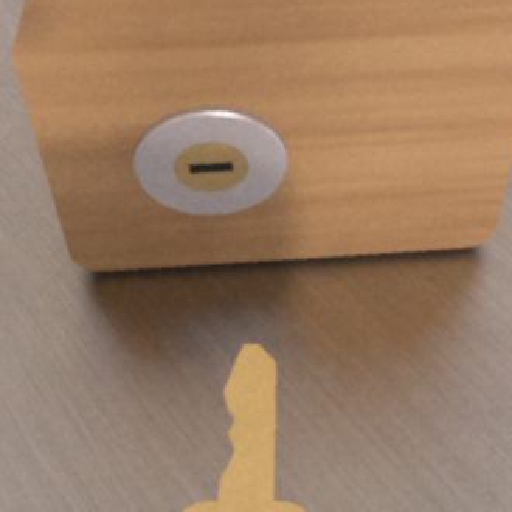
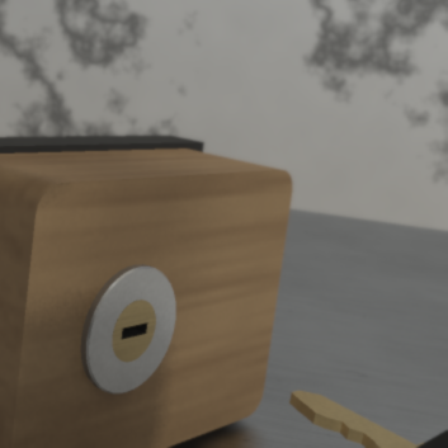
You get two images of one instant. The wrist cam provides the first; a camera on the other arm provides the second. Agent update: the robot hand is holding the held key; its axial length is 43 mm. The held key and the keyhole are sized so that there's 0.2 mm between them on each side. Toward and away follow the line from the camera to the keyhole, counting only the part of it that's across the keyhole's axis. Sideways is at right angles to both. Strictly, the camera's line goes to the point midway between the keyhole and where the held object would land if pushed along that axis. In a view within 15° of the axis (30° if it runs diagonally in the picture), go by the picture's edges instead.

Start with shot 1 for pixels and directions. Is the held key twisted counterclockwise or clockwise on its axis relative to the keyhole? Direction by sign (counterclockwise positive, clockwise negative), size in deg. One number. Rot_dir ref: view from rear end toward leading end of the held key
0

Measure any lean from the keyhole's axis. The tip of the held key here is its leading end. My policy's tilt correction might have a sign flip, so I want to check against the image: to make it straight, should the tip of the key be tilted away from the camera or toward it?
The tip should be tilted away from the camera.

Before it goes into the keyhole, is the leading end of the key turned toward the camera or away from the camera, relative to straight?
toward

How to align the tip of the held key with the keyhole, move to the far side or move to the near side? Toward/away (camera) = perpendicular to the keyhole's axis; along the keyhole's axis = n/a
Near side

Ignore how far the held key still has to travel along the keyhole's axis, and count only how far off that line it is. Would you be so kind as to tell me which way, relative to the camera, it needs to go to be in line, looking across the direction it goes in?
Toward the camera

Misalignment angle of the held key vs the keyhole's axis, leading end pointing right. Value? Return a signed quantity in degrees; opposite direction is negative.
4

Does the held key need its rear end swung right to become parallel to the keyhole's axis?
Yes
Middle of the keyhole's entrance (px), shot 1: x=211, y=167
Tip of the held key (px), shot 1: x=251, y=347
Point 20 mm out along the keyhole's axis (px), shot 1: x=211, y=259
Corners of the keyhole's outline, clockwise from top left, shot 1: x=188, y=164, x=232, y=161, x=233, y=171, x=189, y=173
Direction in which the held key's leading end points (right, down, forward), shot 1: [0.00, -0.71, 0.70]
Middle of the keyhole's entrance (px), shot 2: x=134, y=330
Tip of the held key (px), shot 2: x=294, y=396
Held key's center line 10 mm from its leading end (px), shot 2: x=340, y=421
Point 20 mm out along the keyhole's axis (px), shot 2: x=210, y=364
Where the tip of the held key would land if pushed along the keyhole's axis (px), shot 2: x=151, y=335
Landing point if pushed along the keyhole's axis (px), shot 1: x=244, y=172

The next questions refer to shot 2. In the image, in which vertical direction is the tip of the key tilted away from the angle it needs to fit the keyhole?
Up

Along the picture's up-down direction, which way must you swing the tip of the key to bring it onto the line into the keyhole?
Downward

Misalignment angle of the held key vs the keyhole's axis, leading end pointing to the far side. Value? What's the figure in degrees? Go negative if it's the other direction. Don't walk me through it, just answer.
3

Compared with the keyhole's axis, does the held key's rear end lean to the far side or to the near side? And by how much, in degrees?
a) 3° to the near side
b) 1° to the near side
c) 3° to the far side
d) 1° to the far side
a
